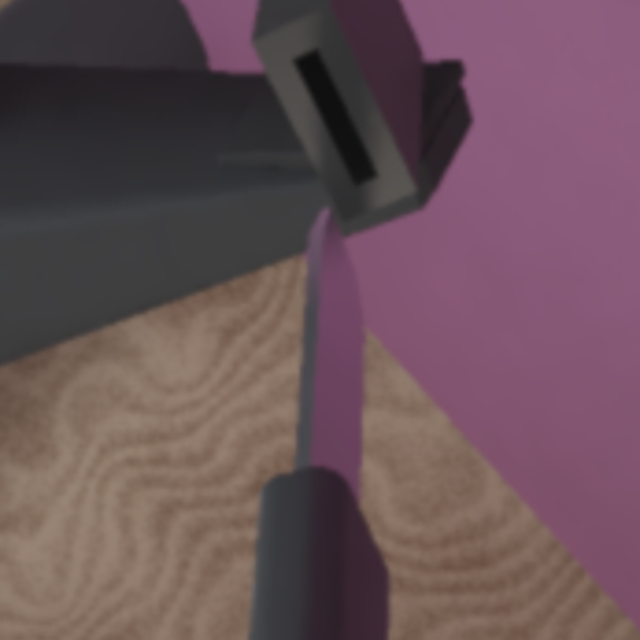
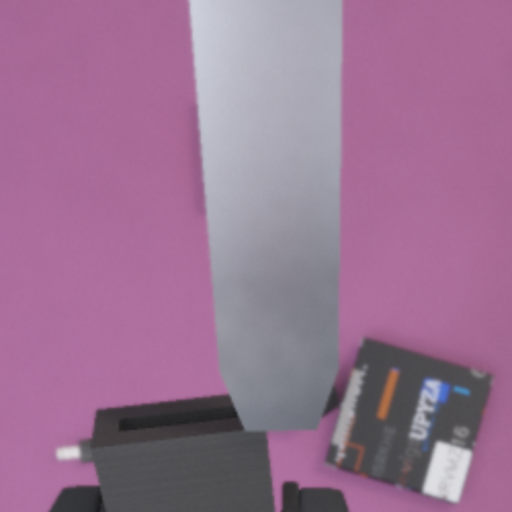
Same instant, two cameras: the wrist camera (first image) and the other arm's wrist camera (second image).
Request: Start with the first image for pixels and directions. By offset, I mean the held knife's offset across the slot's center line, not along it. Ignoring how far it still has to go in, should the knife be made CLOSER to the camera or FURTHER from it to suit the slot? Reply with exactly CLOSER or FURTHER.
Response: CLOSER
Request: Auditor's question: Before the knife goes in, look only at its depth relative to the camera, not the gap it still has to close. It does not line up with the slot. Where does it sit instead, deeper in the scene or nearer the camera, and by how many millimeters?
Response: Deeper in the scene, 13.2 mm
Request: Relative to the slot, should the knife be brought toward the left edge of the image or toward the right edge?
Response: It should be brought toward the left edge.
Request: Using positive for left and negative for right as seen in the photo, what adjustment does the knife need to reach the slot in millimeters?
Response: +1.7 mm
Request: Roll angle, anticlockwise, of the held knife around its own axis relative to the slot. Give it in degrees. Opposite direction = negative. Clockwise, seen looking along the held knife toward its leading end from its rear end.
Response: -7
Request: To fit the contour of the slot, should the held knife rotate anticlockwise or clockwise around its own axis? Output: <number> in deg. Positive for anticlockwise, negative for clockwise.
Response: 7
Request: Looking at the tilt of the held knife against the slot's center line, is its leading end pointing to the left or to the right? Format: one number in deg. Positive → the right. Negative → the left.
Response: -2
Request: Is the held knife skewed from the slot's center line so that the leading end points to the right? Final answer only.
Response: no
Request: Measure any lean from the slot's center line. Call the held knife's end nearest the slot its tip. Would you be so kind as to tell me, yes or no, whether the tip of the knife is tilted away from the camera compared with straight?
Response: No
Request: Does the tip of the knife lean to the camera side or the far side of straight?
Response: It leans to the camera side, by 2°.
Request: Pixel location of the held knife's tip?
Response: x=340, y=241
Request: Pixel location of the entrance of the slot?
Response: x=337, y=119
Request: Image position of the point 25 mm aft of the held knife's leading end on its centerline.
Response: x=333, y=385
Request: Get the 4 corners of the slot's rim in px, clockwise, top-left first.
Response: x=291, y=59, x=317, y=47, x=379, y=176, x=355, y=187
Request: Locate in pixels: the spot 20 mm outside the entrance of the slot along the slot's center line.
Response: x=325, y=223
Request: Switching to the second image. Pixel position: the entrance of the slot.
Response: x=178, y=418
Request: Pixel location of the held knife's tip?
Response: x=281, y=428
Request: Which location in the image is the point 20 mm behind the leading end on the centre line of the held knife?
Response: x=275, y=261
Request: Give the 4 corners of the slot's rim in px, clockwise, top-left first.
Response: x=119, y=418, x=237, y=404, x=238, y=417, x=118, y=431
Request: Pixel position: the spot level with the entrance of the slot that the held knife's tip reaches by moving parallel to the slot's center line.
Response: x=281, y=431
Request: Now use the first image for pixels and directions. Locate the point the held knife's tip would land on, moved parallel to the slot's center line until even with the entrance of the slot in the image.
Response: x=340, y=239
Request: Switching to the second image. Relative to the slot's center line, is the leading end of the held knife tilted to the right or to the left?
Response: left
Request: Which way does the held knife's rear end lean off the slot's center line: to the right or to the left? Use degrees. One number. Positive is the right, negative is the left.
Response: 3
